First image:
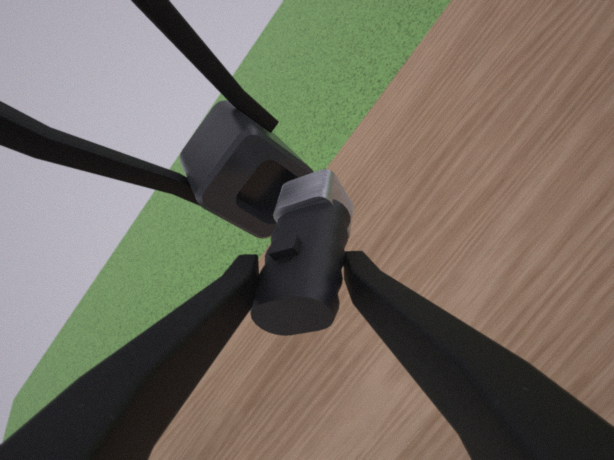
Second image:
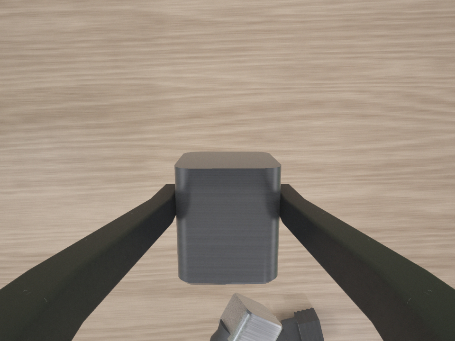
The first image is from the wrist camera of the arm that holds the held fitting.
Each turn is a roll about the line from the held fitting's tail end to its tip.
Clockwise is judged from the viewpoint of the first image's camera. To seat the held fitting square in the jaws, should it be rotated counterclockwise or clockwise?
clockwise
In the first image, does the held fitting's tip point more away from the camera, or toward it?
away
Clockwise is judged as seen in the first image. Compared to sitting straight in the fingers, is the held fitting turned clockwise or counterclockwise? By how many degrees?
counterclockwise, 28°
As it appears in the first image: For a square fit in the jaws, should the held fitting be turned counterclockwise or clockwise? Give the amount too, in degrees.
clockwise, 28°
